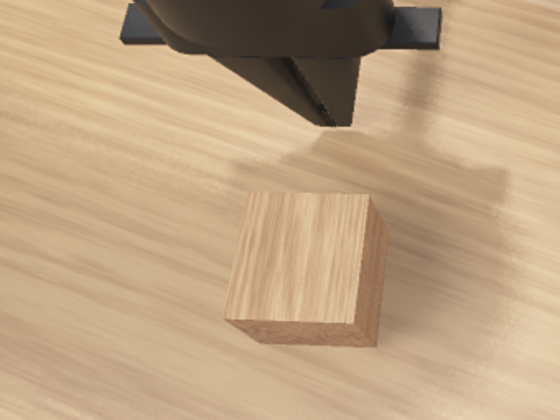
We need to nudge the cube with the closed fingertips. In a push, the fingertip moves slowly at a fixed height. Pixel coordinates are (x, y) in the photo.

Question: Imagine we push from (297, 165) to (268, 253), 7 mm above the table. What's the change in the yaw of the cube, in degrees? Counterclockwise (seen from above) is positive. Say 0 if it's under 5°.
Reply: 18
